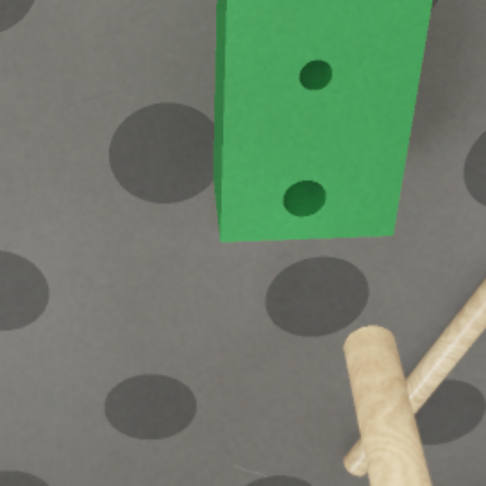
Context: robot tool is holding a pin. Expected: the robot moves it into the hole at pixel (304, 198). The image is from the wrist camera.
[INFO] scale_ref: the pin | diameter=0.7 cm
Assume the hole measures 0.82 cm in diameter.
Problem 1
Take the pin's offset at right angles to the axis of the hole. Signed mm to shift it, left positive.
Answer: 4.6 mm
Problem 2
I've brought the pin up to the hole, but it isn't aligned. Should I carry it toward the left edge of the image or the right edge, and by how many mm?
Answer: The left edge, 4.6 mm
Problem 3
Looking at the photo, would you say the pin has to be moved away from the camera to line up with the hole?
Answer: Yes
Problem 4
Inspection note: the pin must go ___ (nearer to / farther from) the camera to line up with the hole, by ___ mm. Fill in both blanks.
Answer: Farther from, 14.1 mm
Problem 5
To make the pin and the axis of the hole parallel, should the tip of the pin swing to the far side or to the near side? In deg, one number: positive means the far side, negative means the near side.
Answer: -1
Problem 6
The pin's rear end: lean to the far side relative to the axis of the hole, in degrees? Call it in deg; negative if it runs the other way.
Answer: -1
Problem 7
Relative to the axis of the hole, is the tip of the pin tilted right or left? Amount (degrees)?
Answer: 1° right
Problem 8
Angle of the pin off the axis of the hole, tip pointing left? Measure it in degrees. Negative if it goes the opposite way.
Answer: -1
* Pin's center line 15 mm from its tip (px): (385, 416)
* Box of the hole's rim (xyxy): [282, 180, 326, 216]
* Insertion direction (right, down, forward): [0.01, -0.70, 0.72]
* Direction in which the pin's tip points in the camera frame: [0.03, -0.69, 0.72]
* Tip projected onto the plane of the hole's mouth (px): (314, 129)
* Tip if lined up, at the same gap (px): (352, 415)
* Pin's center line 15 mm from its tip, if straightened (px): (388, 417)
